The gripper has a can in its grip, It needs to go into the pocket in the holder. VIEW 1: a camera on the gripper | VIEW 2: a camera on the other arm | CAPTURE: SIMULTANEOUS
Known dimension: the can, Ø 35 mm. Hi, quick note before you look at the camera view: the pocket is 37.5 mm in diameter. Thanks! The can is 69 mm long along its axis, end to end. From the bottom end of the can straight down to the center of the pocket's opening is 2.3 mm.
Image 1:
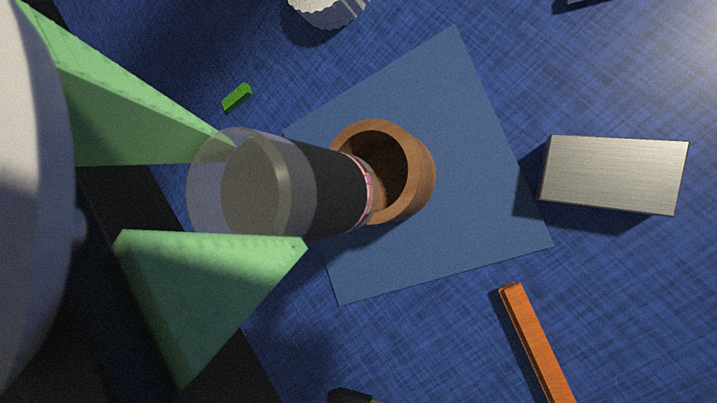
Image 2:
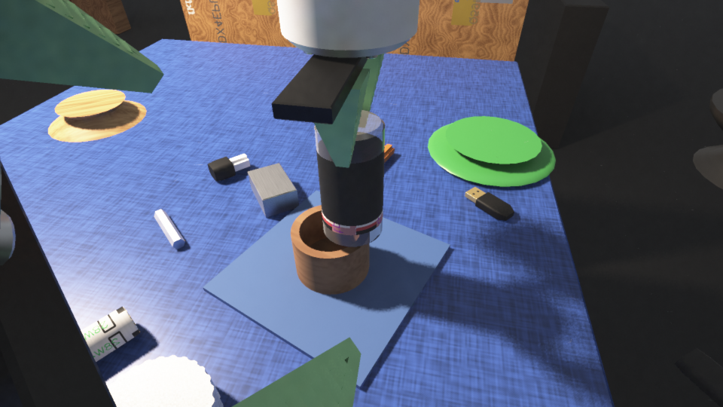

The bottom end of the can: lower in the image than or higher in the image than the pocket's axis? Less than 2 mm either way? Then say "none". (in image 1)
lower
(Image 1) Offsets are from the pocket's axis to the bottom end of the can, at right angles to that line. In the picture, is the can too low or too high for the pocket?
It's too low in the picture.
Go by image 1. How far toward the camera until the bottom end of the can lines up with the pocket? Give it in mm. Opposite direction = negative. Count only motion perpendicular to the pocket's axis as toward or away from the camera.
+9
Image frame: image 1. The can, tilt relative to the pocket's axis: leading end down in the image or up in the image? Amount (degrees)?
up, 1 degree
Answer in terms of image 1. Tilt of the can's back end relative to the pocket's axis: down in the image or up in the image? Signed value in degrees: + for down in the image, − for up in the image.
+1
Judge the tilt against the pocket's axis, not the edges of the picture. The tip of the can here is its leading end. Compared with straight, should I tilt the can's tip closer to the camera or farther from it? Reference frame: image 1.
Closer to the camera.
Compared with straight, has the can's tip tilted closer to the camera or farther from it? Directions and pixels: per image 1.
Farther from the camera.
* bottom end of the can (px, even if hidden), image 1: (345, 193)
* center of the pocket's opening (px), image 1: (367, 171)
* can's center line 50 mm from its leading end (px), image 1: (276, 194)
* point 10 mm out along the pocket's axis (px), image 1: (358, 169)
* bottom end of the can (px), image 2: (353, 229)
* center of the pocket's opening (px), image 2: (330, 229)
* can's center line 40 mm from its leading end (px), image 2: (351, 172)
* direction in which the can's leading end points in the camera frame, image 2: [0.01, 0.81, 0.59]
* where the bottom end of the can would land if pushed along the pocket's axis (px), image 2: (353, 232)
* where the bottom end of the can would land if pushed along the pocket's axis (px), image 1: (347, 193)
